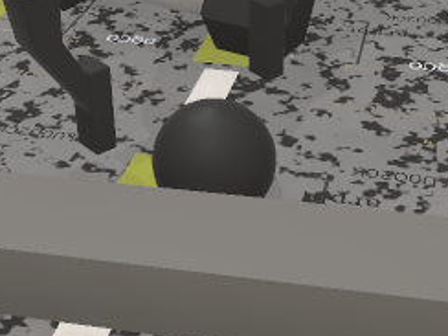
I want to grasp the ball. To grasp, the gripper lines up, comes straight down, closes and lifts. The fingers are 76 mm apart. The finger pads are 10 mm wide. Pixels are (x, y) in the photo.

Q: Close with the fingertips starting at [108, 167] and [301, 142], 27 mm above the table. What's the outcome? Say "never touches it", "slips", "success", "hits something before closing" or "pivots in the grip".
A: success
